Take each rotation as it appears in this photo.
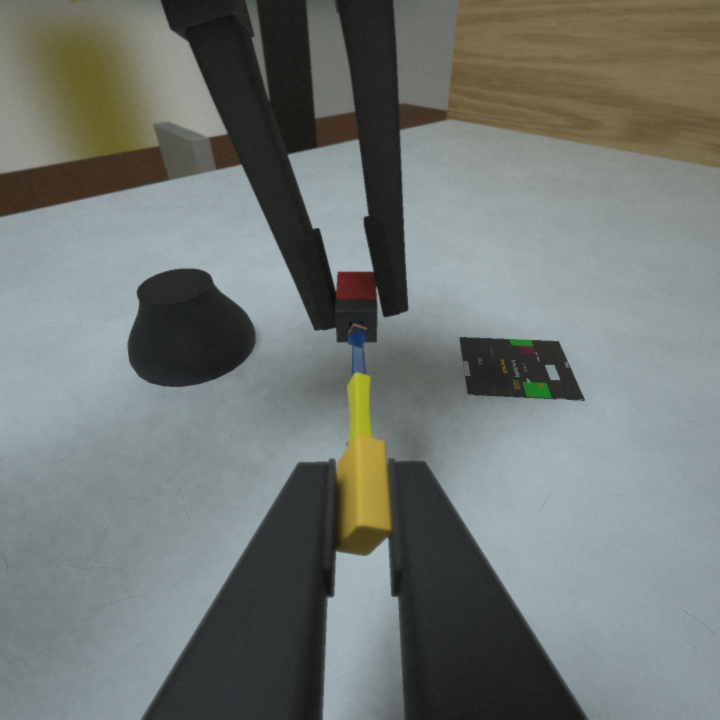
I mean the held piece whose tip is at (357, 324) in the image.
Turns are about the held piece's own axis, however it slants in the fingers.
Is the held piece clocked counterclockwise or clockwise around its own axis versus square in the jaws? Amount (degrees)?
24° clockwise
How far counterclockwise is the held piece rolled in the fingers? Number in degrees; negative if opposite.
-24
